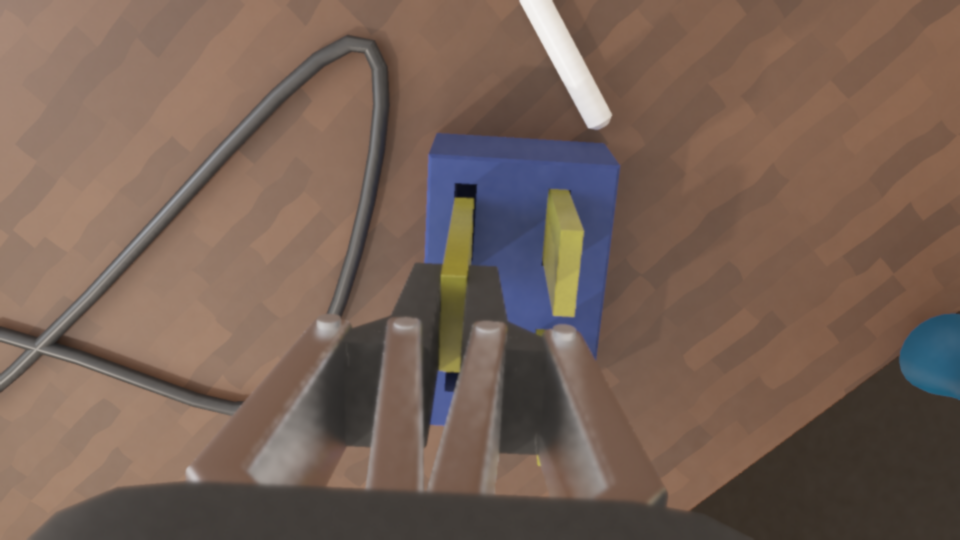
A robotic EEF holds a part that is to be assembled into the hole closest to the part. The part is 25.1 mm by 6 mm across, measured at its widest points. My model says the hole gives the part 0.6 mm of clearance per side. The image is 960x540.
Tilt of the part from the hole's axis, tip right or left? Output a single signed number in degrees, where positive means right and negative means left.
0
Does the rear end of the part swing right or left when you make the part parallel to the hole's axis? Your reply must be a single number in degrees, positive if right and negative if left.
0
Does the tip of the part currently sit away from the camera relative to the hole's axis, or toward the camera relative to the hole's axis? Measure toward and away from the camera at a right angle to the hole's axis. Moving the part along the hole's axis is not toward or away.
Away
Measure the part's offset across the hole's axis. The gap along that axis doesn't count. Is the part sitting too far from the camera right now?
Yes
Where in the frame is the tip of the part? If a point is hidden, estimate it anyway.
[462, 235]
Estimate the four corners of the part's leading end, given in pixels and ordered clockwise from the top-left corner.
[454, 197], [473, 198], [470, 271], [452, 271]
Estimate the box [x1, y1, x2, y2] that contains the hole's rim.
[450, 182, 477, 261]
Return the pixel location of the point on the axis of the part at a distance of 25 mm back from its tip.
[459, 261]
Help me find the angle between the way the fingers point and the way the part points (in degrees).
0
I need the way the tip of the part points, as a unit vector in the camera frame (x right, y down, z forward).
[0.02, -0.34, 0.94]
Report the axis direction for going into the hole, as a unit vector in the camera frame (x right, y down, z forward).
[0.02, -0.34, 0.94]
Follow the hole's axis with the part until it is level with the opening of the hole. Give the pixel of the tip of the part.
[463, 234]
